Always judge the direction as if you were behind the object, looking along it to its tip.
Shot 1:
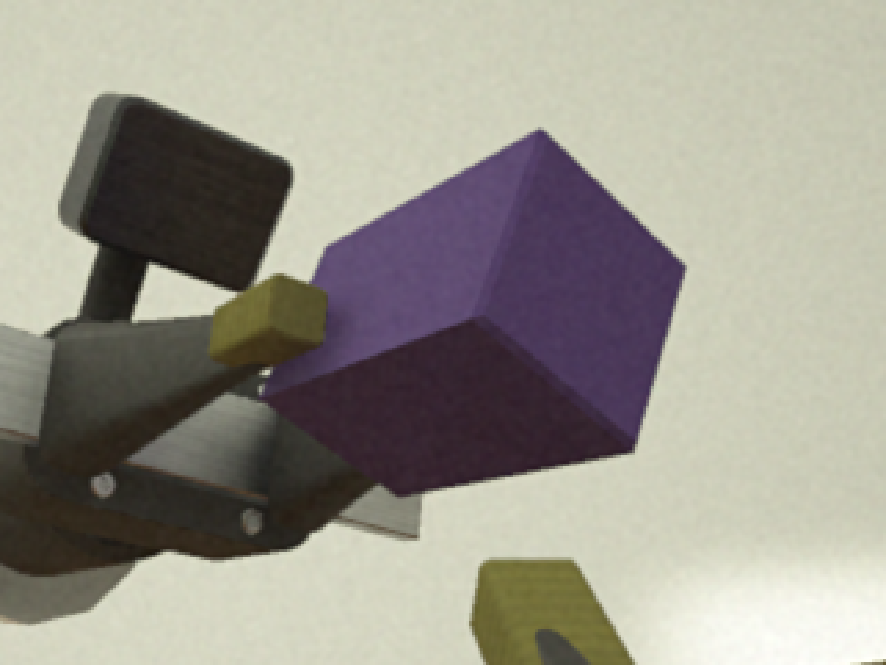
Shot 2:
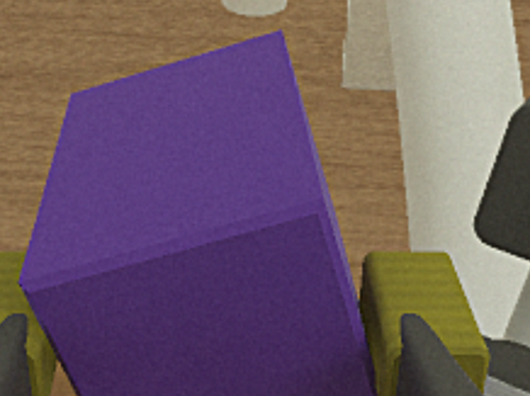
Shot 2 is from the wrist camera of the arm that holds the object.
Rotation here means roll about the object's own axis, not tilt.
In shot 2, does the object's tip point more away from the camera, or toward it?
away

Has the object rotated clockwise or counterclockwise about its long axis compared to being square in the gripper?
counterclockwise
